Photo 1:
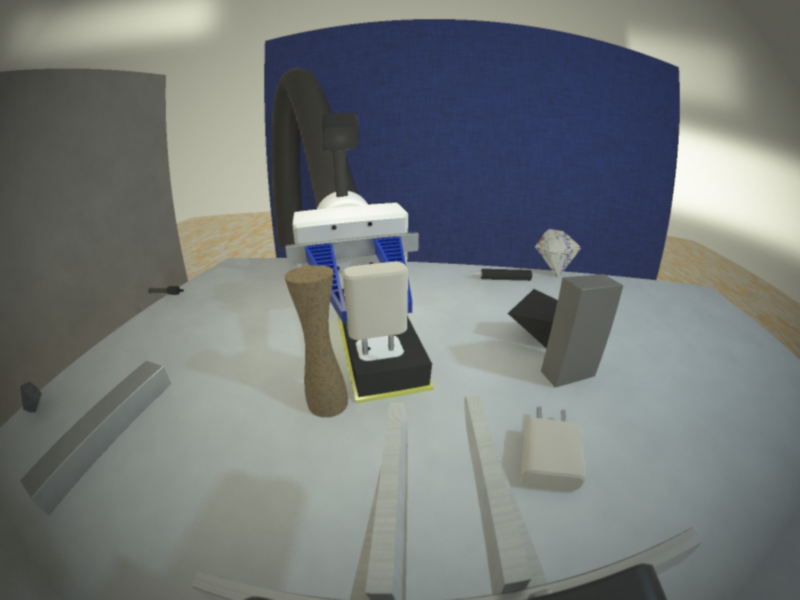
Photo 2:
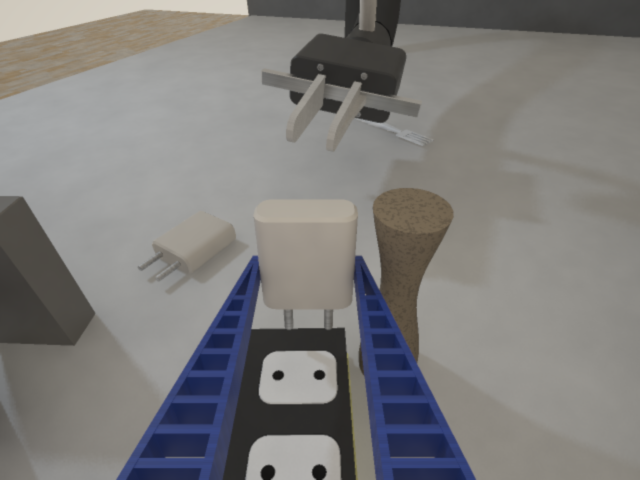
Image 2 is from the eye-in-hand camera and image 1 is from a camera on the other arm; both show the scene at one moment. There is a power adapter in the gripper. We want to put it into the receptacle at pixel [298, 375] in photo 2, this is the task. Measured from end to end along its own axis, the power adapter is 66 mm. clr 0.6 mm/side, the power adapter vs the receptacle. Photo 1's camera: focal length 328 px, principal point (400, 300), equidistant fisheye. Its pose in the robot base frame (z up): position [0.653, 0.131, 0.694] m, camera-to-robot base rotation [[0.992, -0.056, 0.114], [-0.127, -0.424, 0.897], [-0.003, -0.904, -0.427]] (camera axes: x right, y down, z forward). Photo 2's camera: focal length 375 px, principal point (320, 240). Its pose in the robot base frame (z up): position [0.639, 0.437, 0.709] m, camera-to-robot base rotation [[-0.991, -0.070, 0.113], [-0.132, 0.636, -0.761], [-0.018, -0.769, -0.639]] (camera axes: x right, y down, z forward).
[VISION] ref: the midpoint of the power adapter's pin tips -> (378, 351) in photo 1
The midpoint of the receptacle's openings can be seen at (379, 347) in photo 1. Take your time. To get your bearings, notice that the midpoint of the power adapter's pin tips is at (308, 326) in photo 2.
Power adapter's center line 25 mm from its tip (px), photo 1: (377, 323)
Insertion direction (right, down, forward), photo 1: [-0.02, 0.86, 0.51]
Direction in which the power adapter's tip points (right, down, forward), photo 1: [-0.01, 0.86, 0.52]
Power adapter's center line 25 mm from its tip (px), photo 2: (307, 287)
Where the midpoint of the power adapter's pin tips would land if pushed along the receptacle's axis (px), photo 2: (309, 342)
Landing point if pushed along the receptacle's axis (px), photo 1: (378, 363)
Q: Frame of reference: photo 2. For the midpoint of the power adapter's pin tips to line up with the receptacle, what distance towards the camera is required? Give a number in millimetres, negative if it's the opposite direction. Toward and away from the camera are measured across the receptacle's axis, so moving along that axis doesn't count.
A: 18.4
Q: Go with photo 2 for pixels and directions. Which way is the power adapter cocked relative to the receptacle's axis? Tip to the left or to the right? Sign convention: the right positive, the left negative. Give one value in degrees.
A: -1
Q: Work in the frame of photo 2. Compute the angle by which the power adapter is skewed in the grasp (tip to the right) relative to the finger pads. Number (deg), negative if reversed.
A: 0
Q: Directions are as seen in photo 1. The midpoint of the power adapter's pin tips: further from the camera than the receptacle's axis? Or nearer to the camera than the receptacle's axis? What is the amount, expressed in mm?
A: 19.4 mm nearer
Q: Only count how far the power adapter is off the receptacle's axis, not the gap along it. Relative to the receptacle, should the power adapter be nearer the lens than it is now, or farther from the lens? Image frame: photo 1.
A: Farther
